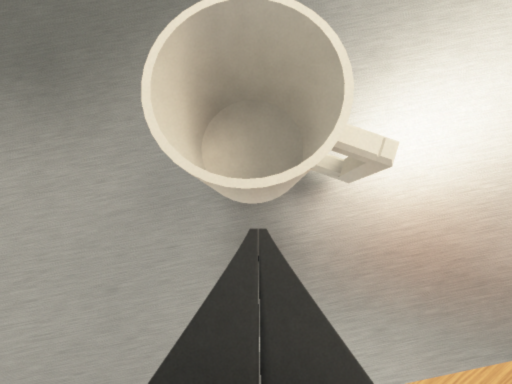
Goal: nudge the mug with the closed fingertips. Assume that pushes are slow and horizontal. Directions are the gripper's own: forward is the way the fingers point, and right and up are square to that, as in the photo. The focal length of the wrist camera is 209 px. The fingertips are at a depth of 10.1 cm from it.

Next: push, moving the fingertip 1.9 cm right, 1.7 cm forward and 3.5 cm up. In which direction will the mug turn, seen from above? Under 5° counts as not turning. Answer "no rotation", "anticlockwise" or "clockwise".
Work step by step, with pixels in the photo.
The push goes from (258, 239) to (295, 160).
In the photo, it goes mostly up.
The center of mass is at (260, 135). Projected to the push's height, it's at (260, 122).
The push's line passes right of the center of mass.
Pushing up, right of the center of mass, turns it counterclockwise.
Answer: anticlockwise

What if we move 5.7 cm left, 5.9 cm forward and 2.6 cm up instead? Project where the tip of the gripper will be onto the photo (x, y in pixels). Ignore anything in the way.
(178, 165)

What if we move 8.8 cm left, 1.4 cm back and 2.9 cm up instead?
(25, 194)

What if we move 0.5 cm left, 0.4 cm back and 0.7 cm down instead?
(247, 256)

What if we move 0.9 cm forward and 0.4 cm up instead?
(257, 222)

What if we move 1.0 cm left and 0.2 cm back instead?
(237, 242)
